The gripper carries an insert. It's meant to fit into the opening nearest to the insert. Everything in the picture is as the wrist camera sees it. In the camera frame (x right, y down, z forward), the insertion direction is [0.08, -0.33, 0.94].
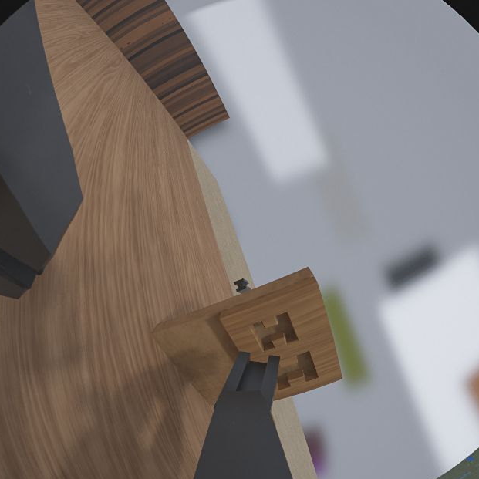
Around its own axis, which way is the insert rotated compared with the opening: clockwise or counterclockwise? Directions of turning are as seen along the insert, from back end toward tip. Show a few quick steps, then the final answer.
Across its tip, its midline runs from x=241, y=364 to x=277, y=369
Matched to the opening, that would run from x=243, y=370 to x=276, y=364
So it's rolled about 24° clockwise
So: clockwise
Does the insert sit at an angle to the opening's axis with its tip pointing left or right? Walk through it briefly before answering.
Tip at x=259, y=367
10 mm back along its center line: x=255, y=380
If it were straight, that would be at x=259, y=381
The difference has a component of 3.8 px left
At about 2.05 px/mm, that's 3.8 / 2.05 = 1.9 mm
Its back end leans asin(1.9 / 10) = 11° that way, so its tip points right
So: right
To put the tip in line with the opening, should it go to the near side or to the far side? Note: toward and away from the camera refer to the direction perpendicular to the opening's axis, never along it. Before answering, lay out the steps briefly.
Tip at x=259, y=367, opening at x=274, y=333
Gap along the axis ≈ 19.0 mm
Pushed straight in, it lands at x=258, y=344
Its miss has a component of 9.7 px to the far side
Scale that way ≈ 1.29 px/mm
Offset = 9.7 / 1.29 = 7.5 mm
So: near side
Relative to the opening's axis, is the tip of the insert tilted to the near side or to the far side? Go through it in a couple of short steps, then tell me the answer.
Tip at x=259, y=367
10 mm back along its center line: x=255, y=380
If it were straight, that would be at x=259, y=381
The difference has a component of 1.2 px to the near side
At about 1.23 px/mm, that's 1.2 / 1.23 = 1.0 mm
Its back end leans asin(1.0 / 10) = 6° that way, so its tip points to the far side
So: far side
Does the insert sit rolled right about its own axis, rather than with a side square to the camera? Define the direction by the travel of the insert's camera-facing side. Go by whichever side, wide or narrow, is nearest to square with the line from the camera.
no
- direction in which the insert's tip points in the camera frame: [0.27, -0.25, 0.93]
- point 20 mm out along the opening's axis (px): x=277, y=357
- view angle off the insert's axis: 43 degrees
